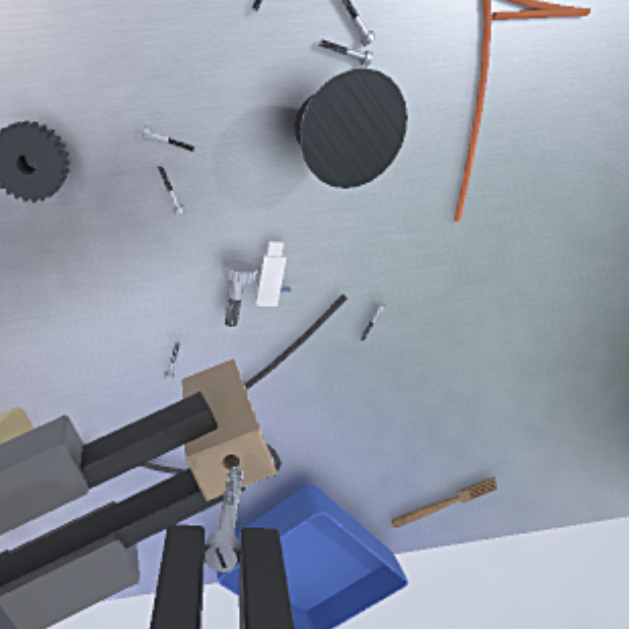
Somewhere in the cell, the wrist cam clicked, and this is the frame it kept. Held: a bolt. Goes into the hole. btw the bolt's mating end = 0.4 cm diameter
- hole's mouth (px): (231, 462)
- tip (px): (235, 472)
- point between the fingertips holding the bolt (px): (222, 555)
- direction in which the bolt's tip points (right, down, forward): [0.15, -0.31, 0.94]
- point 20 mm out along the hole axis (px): (240, 504)
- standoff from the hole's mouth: 12 mm
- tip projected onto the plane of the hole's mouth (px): (230, 450)
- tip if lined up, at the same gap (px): (236, 484)
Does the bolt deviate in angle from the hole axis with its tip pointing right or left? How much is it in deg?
right, 12 deg
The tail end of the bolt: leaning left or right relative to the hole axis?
left
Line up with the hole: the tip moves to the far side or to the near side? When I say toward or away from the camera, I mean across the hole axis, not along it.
far side
